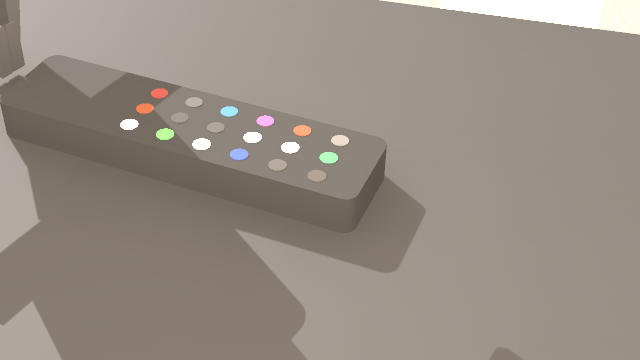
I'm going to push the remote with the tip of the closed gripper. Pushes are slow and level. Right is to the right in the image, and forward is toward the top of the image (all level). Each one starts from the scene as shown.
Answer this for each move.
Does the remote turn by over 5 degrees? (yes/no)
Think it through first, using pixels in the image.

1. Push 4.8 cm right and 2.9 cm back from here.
Center of mass: (190, 137)
Path: (7, 69) to (103, 108)
Looking along the push, its line passes 0.1 cm left of the center of mass.
That leaves almost no lever to turn it.
Answer: no

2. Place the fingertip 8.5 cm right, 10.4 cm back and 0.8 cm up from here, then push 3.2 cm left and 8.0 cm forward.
Center of mass: (190, 137)
Path: (167, 211) to (114, 87)
Looking along the push, its line passes 2.1 cm left of the center of mass.
Pushing on the left turns it clockwise.
Answer: yes

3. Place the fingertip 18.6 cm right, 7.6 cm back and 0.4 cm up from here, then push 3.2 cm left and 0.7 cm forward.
Center of mass: (190, 137)
Path: (440, 177) to (357, 164)
The line of the push goes through the center of mass.
That leaves almost no lever to turn it.
Answer: no

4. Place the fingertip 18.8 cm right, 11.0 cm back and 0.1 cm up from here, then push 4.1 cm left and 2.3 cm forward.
Center of mass: (190, 137)
Path: (454, 244) to (340, 200)
The line of the push goes through the center of mass.
That leaves almost no lever to turn it.
Answer: no
